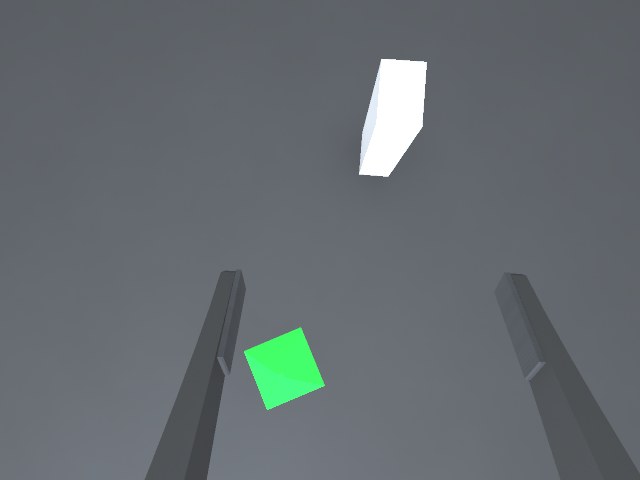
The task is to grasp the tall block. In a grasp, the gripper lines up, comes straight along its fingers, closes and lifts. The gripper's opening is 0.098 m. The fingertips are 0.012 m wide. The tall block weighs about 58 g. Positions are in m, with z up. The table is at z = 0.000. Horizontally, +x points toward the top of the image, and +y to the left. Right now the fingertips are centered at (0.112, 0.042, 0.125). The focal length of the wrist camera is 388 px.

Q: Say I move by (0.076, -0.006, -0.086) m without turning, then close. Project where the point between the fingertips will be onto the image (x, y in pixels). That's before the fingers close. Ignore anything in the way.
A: (363, 151)

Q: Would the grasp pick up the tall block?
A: Yes.
